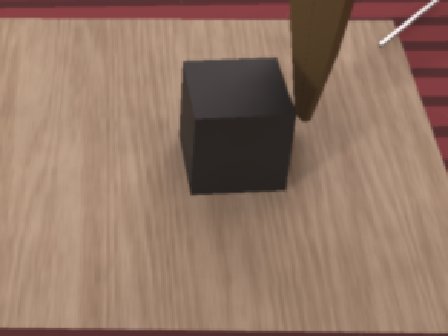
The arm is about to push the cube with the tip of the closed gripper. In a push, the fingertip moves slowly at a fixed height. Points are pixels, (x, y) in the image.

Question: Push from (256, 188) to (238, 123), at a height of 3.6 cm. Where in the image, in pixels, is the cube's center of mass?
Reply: (234, 125)

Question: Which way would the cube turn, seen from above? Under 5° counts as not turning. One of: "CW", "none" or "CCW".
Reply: none
